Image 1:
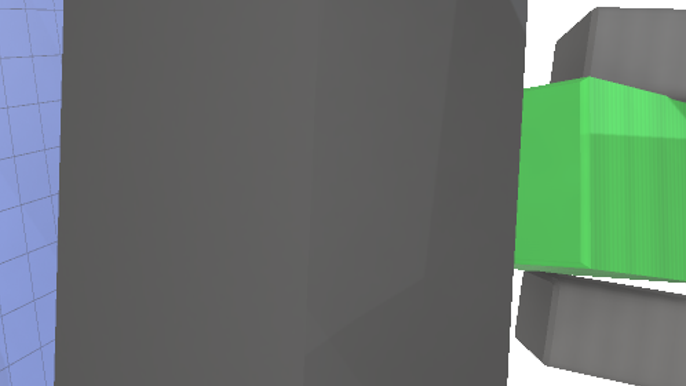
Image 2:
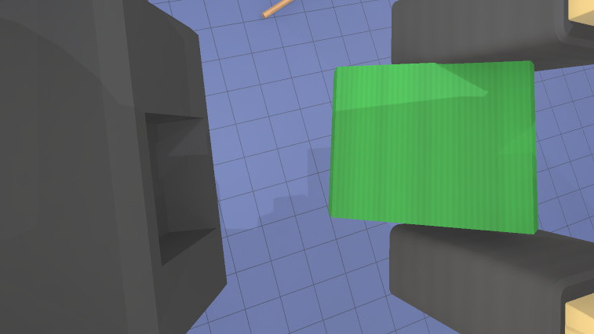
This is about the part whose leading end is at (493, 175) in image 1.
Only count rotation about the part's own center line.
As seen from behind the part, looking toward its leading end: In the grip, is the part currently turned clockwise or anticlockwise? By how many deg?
8° clockwise

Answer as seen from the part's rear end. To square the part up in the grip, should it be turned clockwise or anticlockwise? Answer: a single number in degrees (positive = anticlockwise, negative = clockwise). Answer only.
8

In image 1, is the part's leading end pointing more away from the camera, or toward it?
Toward
